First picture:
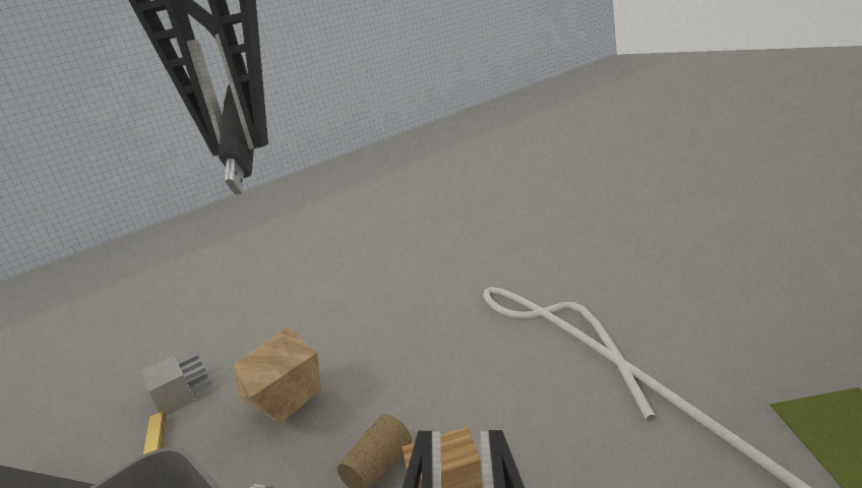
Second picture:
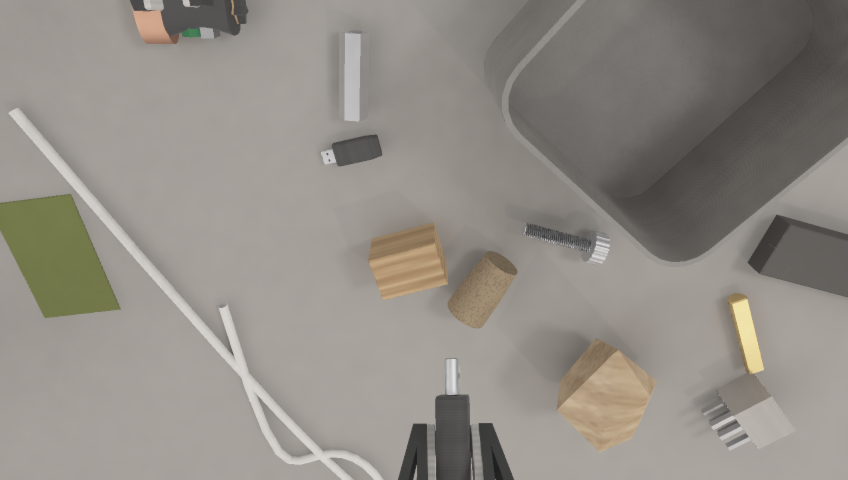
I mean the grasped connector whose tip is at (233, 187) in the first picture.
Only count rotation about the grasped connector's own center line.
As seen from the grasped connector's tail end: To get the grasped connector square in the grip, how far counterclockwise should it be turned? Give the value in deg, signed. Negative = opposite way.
-7
